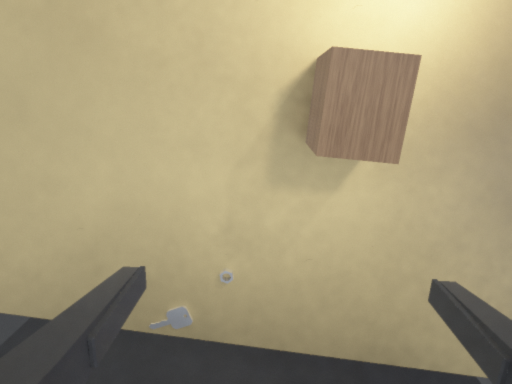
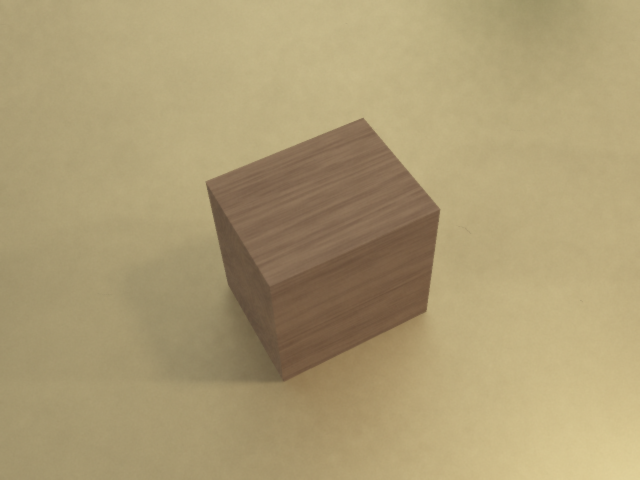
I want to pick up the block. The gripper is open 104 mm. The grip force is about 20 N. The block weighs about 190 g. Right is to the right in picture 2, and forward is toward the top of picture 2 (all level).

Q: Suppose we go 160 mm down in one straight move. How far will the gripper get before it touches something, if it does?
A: All the way
